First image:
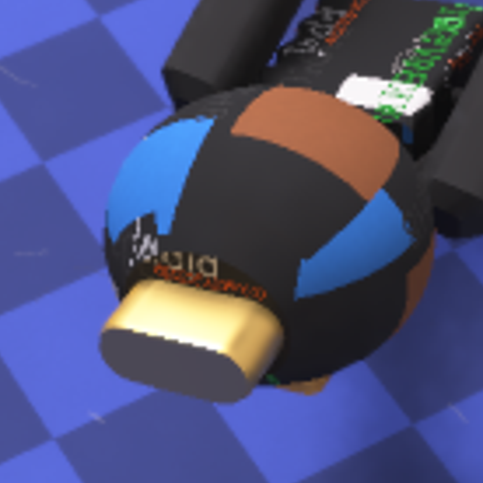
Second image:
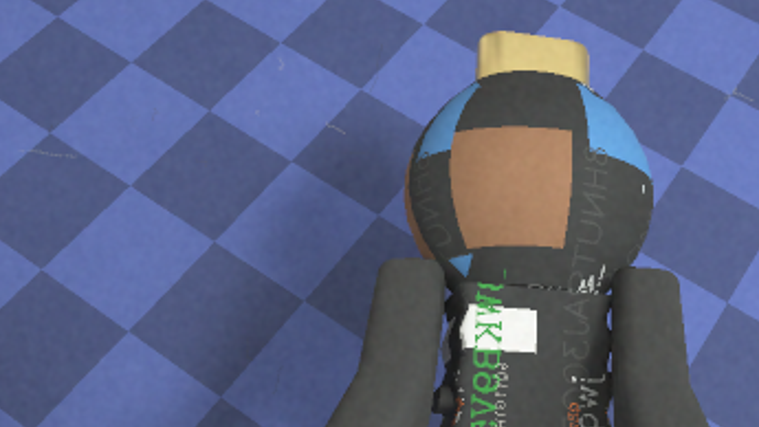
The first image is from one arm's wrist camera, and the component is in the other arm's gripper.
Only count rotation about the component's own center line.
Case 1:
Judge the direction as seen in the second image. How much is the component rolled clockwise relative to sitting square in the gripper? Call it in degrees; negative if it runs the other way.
14

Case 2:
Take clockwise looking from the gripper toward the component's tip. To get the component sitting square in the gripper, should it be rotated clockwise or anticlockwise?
Anticlockwise
